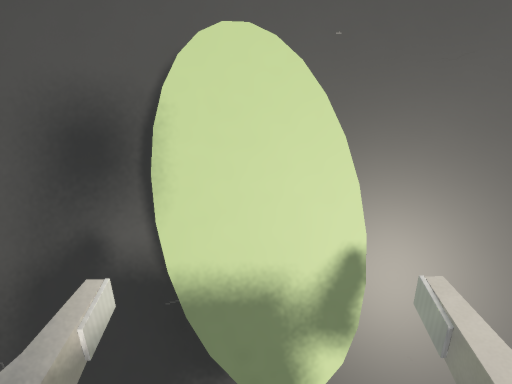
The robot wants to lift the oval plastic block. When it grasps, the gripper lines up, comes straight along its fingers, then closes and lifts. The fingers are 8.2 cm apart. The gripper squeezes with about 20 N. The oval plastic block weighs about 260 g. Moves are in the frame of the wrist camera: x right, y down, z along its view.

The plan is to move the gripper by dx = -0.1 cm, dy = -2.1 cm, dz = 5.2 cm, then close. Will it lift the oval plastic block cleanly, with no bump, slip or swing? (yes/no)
yes

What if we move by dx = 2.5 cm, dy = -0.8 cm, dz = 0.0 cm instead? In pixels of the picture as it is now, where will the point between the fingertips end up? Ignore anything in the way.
(356, 260)

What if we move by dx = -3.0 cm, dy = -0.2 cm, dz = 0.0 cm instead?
(152, 284)

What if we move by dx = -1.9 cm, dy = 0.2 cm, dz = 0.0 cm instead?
(191, 297)
